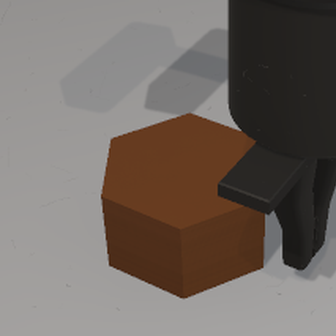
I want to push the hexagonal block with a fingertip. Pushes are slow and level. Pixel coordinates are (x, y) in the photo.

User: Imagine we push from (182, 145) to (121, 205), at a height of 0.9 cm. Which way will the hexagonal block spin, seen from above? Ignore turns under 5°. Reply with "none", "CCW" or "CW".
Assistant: CCW
